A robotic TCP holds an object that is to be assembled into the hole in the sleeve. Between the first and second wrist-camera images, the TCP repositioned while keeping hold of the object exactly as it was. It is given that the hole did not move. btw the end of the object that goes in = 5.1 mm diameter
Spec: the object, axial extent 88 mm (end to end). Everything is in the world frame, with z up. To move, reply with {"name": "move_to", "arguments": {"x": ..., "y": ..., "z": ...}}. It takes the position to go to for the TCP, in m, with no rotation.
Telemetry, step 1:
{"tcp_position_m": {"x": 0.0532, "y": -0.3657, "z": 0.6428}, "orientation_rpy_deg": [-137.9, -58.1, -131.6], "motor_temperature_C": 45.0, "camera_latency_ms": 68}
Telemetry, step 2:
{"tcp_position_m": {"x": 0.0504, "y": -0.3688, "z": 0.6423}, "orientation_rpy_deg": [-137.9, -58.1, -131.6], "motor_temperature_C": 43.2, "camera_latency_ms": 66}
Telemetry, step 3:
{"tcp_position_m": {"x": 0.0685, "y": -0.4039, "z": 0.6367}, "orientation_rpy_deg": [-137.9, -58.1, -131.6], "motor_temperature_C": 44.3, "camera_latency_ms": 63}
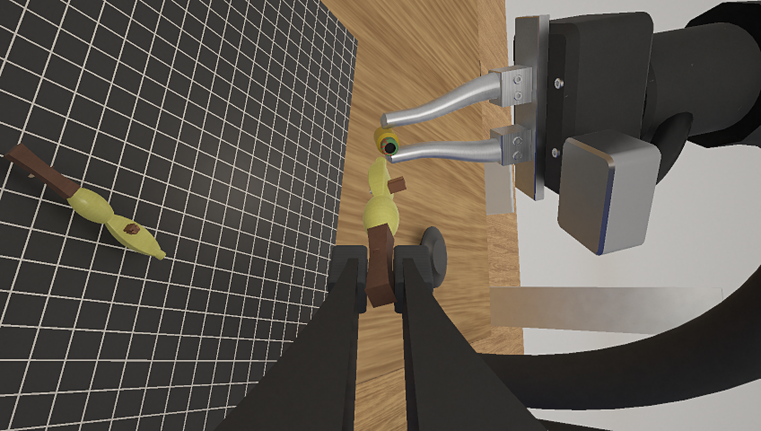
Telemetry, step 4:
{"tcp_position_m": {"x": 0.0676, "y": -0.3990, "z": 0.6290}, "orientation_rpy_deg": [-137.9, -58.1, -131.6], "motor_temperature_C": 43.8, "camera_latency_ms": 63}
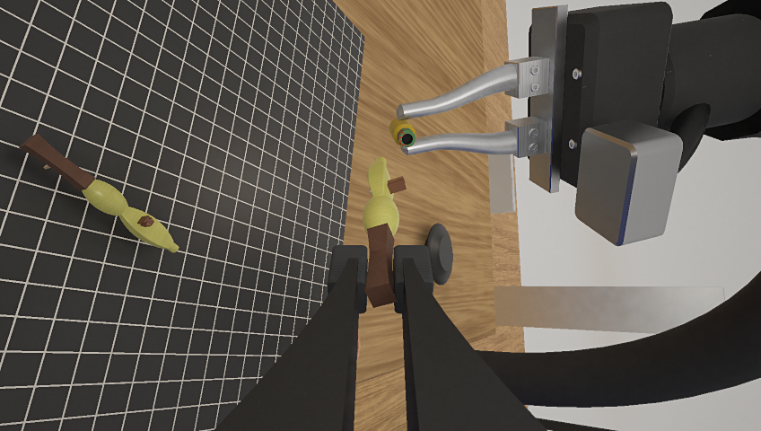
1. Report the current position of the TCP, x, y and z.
{"x": 0.0676, "y": -0.3990, "z": 0.6290}
